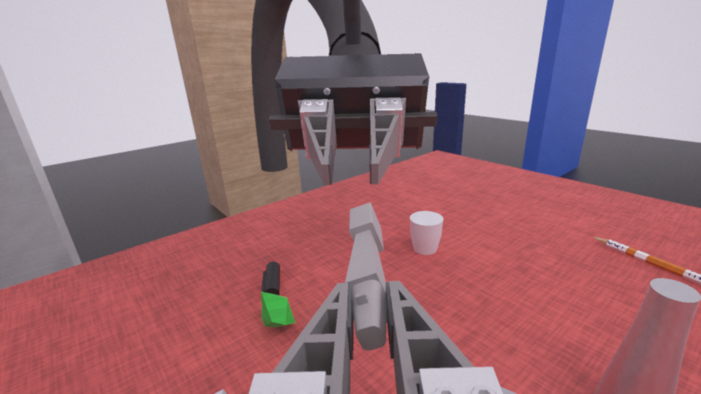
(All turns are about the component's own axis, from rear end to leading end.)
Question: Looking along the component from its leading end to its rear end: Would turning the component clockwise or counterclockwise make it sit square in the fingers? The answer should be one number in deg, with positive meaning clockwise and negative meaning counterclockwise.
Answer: -19
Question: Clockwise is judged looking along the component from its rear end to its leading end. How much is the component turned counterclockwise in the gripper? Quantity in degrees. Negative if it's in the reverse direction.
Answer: +19
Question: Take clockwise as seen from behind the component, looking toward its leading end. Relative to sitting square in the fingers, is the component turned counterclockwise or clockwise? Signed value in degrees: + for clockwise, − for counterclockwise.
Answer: -19
